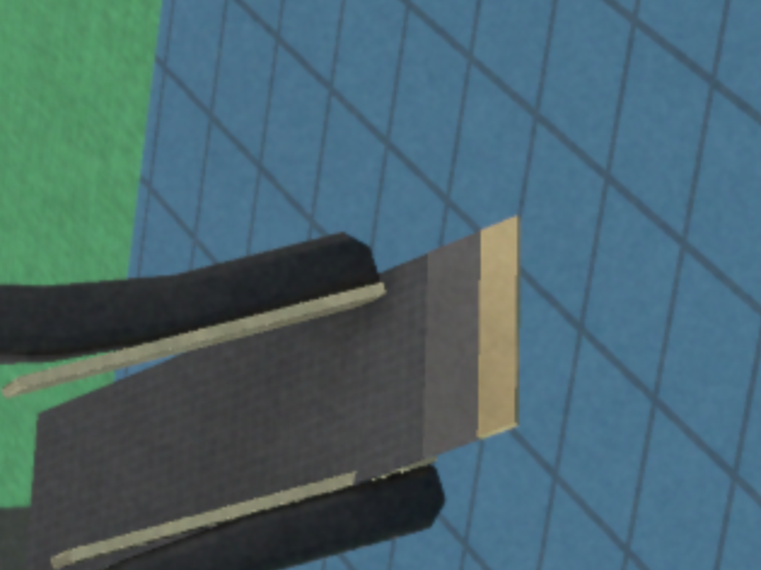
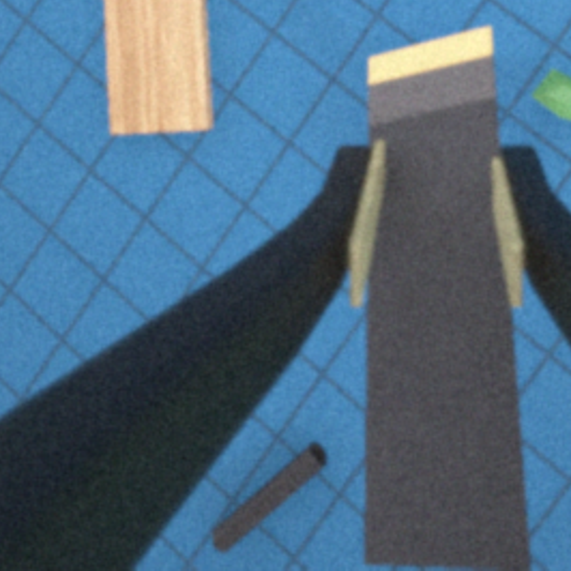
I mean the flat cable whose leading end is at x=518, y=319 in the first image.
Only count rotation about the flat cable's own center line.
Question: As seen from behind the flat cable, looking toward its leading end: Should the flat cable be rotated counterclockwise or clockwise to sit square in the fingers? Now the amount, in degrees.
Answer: 30 deg clockwise
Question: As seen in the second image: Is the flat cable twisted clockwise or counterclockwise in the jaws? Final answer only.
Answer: counterclockwise
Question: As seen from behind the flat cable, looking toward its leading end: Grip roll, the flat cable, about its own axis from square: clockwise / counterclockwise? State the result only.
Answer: counterclockwise
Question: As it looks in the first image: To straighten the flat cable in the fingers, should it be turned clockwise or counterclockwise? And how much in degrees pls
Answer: 30 deg counterclockwise
